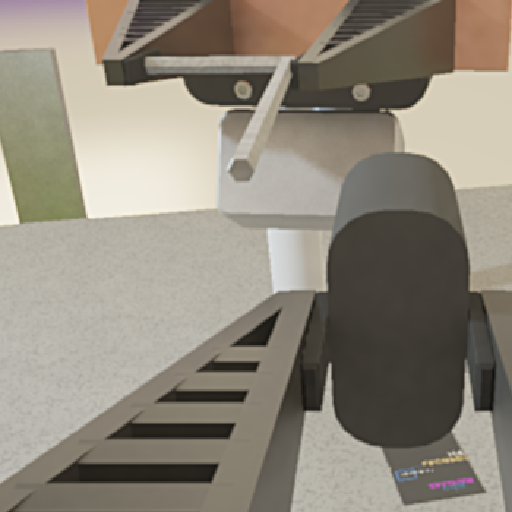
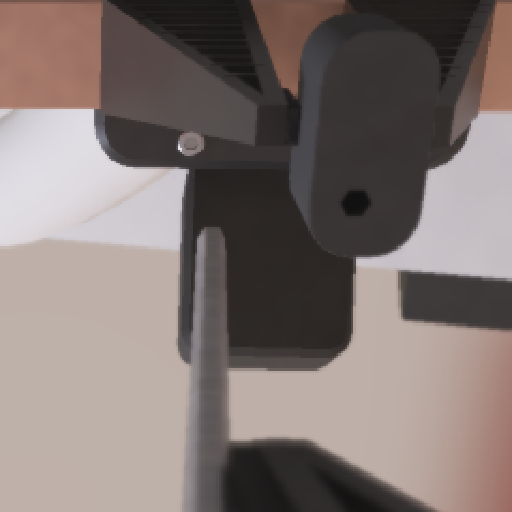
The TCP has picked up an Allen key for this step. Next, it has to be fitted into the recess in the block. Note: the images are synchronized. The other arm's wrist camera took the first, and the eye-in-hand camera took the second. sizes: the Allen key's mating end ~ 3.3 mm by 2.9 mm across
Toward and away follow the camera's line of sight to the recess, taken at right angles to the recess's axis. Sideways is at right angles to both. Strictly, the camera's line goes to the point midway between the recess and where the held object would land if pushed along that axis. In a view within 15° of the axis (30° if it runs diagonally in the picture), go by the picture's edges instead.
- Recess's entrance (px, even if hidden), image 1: (387, 209)
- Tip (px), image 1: (240, 170)
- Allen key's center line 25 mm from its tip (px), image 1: (261, 122)
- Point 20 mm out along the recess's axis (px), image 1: (389, 163)
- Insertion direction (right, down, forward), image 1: [0.00, 0.47, -0.88]
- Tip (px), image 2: (211, 238)
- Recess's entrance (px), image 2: (355, 203)
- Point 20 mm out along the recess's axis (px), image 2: (385, 247)
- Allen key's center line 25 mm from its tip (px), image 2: (210, 300)
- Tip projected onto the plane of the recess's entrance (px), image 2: (210, 235)
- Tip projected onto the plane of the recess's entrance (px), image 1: (238, 173)
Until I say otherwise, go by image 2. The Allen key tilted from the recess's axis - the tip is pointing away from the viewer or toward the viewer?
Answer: Away
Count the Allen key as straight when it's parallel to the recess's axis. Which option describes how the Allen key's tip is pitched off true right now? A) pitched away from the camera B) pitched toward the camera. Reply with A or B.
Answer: A
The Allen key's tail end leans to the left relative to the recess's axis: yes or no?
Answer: Yes
